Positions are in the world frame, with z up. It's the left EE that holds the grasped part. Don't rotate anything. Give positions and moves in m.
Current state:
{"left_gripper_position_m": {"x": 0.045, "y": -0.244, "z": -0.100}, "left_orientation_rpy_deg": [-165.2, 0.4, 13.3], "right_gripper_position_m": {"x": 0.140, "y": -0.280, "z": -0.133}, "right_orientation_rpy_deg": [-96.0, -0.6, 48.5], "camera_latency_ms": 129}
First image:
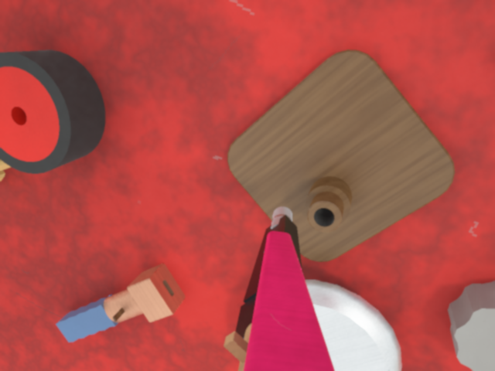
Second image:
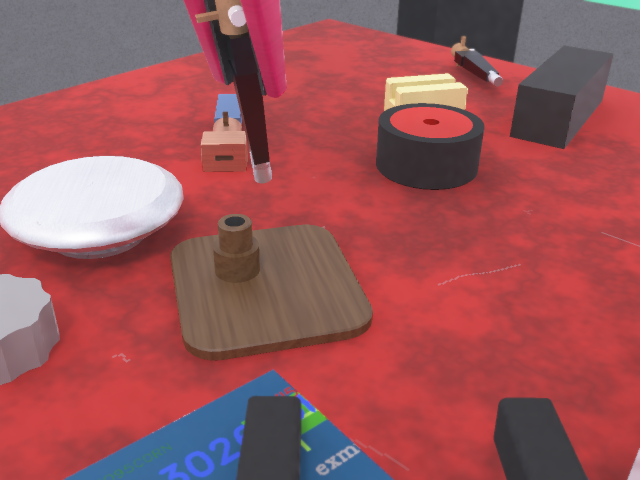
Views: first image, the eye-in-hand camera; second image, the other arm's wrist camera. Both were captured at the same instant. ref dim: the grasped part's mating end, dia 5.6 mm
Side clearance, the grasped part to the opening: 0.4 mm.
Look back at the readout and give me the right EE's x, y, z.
{"x": 0.140, "y": -0.280, "z": -0.133}

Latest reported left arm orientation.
[-165.2, 0.4, 13.3]

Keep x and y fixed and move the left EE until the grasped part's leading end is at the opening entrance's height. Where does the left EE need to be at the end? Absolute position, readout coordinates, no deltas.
{"x": 0.045, "y": -0.244, "z": -0.111}
